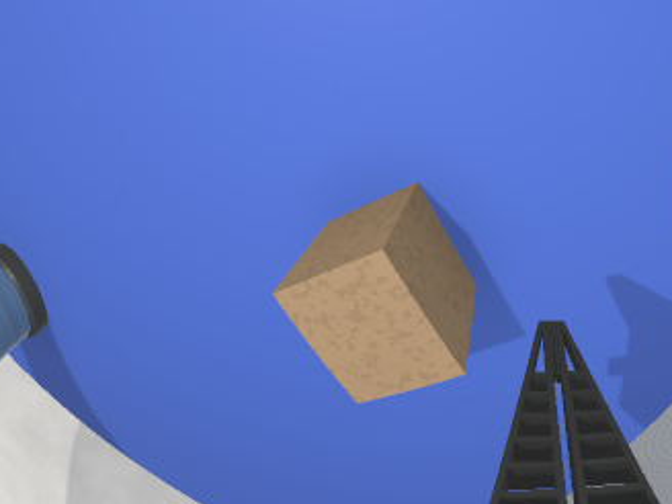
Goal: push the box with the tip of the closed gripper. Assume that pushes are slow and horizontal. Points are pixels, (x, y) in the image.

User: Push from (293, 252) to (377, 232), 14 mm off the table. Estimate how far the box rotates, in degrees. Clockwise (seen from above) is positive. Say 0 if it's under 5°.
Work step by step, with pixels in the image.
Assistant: In the image, it goes mostly right.
The center of mass is at (386, 290). Projected to the push's height, it's at (395, 268).
The push's line passes above the center of mass.
Pushing right, above the center of mass, turns it clockwise.
Answer: 42
